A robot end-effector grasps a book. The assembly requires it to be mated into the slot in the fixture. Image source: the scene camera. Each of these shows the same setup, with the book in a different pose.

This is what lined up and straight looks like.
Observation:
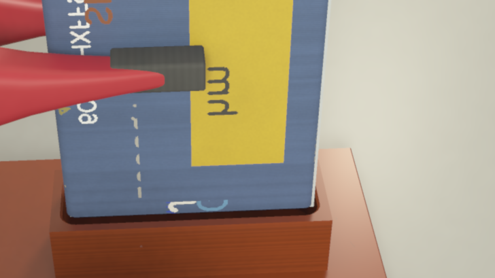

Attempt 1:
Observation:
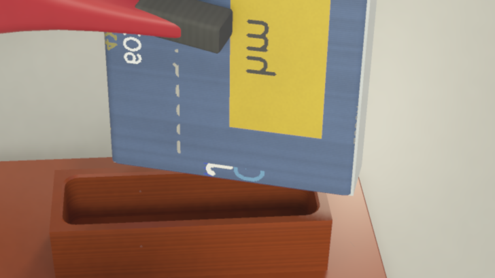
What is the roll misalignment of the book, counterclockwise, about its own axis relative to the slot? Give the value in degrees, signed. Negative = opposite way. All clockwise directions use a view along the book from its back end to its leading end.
-19

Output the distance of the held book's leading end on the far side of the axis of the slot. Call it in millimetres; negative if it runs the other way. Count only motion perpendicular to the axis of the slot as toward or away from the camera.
+3.3
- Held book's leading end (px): (235, 163)

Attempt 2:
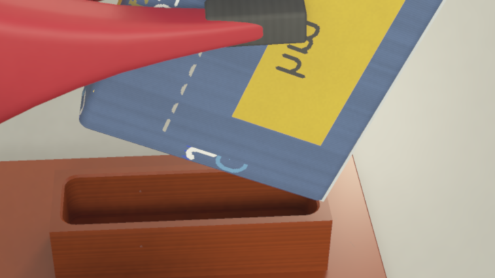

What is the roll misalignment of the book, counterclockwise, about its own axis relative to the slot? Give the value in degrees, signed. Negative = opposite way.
-2

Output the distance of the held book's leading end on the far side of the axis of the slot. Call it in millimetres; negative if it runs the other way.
-7.4
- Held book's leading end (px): (203, 146)

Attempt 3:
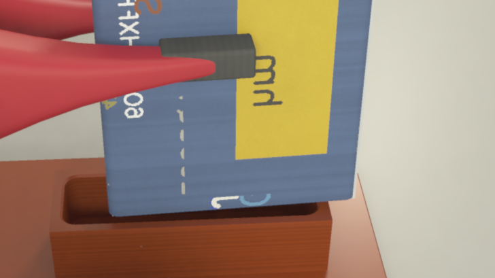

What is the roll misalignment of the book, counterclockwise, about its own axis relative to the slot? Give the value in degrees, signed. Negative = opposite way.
+3

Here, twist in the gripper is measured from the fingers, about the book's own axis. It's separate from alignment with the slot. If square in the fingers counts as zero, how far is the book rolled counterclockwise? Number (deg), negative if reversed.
0

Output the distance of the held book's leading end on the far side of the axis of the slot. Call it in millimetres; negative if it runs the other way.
+0.2
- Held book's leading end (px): (229, 189)

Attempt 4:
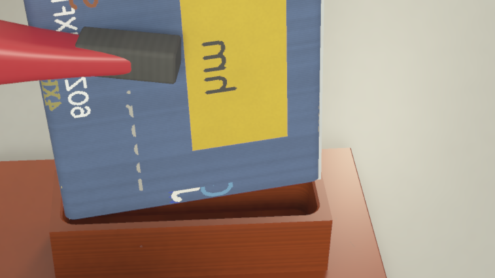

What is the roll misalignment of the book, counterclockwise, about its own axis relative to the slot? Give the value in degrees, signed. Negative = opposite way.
+7

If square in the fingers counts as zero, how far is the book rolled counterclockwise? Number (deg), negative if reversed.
+17

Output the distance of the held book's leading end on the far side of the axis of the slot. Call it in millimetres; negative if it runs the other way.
-8.6
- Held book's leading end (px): (189, 180)

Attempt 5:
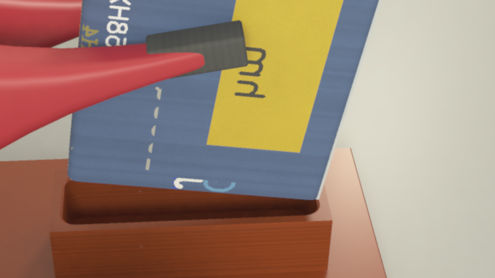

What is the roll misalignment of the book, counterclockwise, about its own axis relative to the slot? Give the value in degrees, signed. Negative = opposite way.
0

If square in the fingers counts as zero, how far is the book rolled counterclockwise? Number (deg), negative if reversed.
+1

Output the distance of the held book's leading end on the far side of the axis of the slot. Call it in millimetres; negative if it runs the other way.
-3.1
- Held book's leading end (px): (193, 169)

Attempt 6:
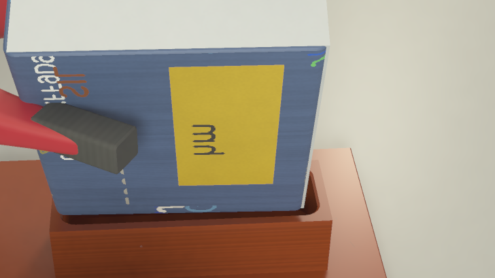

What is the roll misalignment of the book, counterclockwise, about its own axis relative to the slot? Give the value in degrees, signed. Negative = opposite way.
-3

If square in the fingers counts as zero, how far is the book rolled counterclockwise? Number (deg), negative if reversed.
+31

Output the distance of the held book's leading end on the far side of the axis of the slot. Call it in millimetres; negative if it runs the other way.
-1.0
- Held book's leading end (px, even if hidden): (179, 184)

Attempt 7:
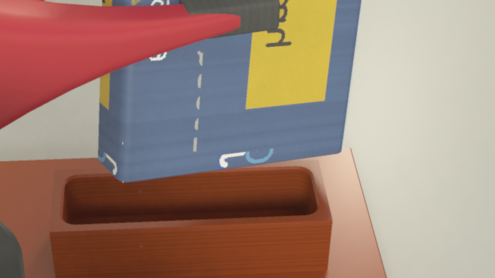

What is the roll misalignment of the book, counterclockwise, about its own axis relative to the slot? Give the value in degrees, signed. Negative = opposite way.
+23

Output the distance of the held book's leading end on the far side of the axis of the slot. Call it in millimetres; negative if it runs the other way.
-0.2
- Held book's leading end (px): (223, 155)
